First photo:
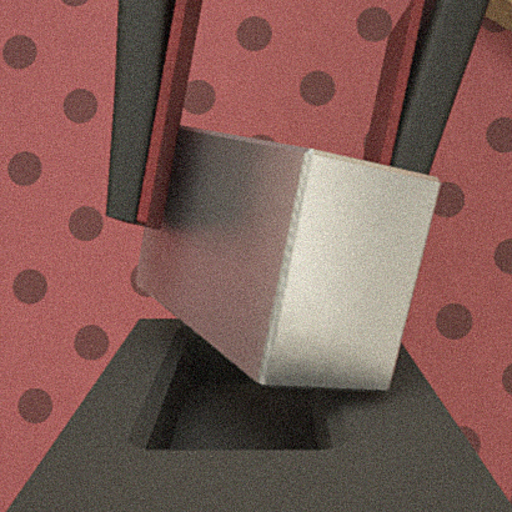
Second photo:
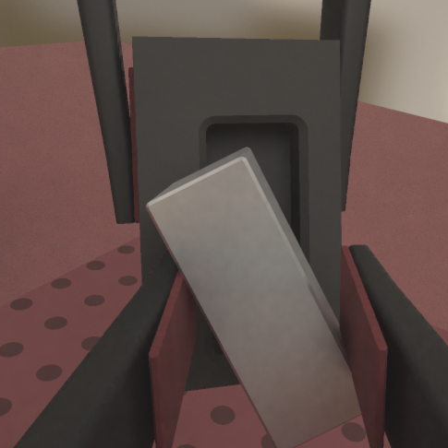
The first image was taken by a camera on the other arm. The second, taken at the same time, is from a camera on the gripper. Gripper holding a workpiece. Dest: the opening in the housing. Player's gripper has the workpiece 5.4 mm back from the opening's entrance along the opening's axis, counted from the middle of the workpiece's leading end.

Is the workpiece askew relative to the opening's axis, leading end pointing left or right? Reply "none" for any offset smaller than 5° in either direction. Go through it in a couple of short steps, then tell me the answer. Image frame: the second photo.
Leading end at (262, 267)
30 mm back along its center line: (262, 309)
If it were straight, that would be at (291, 304)
The difference has a component of 28.8 px left
At about 4.93 px/mm, that's 28.8 / 4.93 = 5.8 mm
Its back end leans asin(5.8 / 30) = 11° that way, so its leading end points right
Final answer: right
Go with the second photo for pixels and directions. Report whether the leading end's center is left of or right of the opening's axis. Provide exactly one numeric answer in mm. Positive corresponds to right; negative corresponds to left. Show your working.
Leading end at (262, 267), opening at (256, 240)
Gap along the axis ≈ 5.4 mm
Pushed straight in, it lands at (258, 262)
Its miss has a component of 1.6 px right
Scale that way ≈ 3.79 px/mm
Offset = 1.6 / 3.79 = 0.4 mm
Final answer: +0.4
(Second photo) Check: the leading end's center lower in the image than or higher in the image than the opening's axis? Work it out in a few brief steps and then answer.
Leading end at (262, 267), opening at (256, 240)
Gap along the axis ≈ 5.4 mm
Pushed straight in, it lands at (258, 262)
Its miss has a component of 22.0 px down in the image
Scale that way ≈ 3.77 px/mm
Offset = 22.0 / 3.77 = 5.8 mm
Final answer: lower
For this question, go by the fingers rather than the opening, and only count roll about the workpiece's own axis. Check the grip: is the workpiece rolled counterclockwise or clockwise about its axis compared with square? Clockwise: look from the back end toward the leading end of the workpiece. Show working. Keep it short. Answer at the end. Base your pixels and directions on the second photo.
Across its leading end, its midline runs from (226, 285) to (298, 249)
Square in the fingers, that would run from (222, 268) to (302, 266)
So it's rolled about 26° counterclockwise
Final answer: counterclockwise
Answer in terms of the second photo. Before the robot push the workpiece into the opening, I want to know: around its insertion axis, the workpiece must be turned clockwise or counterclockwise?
Clockwise
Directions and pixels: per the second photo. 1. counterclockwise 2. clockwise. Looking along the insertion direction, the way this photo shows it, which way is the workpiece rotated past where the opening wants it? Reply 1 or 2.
1
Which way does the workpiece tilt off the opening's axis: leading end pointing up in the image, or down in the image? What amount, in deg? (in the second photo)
1° up
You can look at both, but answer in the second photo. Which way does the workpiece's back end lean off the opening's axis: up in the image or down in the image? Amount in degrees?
1° down
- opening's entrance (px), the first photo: (244, 371)
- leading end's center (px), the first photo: (243, 331)
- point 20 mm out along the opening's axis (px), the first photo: (243, 249)
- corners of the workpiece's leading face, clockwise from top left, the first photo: (137, 284), (232, 295), (385, 392), (261, 387)
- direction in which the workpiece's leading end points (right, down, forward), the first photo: [-0.20, 0.95, 0.24]
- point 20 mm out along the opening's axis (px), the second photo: (273, 258)
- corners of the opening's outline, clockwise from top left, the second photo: (206, 123), (300, 122), (303, 348), (213, 358)
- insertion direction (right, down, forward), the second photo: [-0.24, -0.08, 0.97]
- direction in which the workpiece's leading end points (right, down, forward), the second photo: [-0.04, -0.10, 0.99]
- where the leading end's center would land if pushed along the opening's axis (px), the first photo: (243, 361)
